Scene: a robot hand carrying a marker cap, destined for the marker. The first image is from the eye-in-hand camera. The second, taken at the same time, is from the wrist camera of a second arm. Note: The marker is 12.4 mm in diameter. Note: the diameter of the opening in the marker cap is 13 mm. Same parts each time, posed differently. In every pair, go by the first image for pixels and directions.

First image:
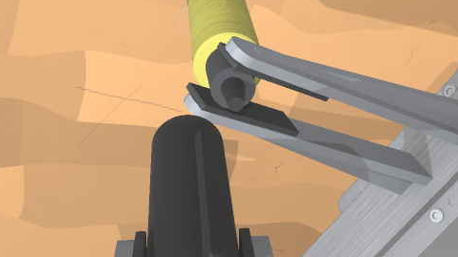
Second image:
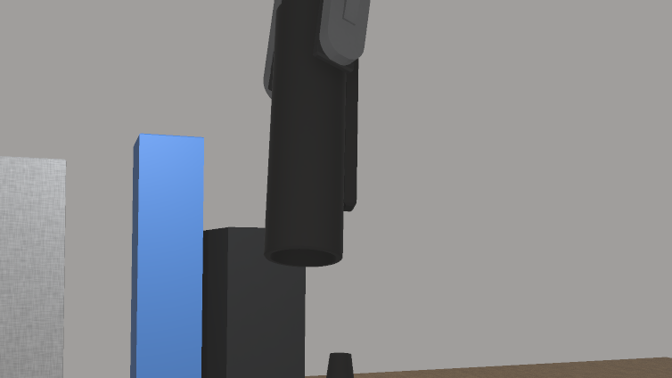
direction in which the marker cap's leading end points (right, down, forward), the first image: [-0.02, -0.37, 0.93]

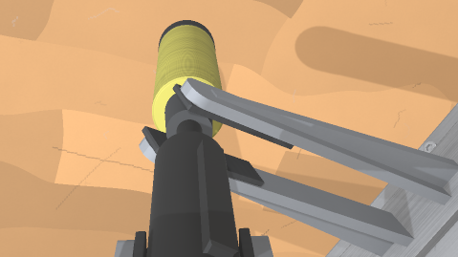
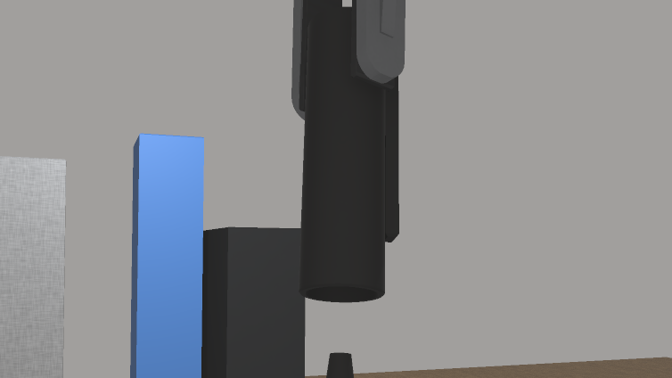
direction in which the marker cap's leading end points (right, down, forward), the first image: [-0.01, -0.27, 0.96]

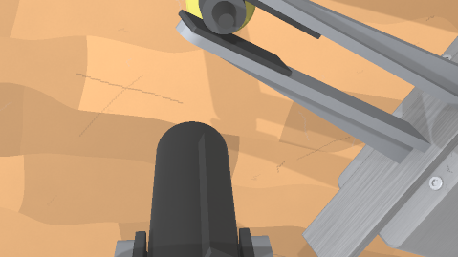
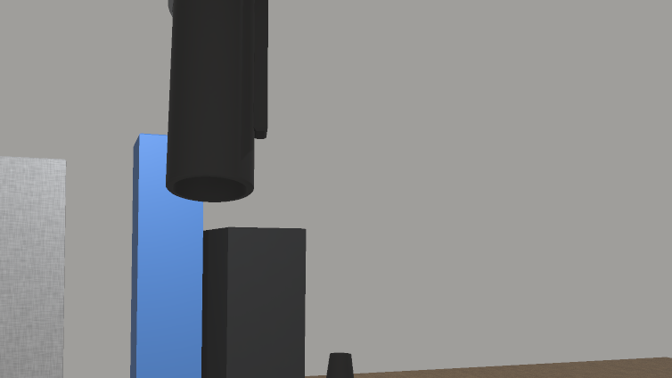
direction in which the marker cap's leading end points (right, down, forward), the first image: [0.00, -0.33, 0.94]
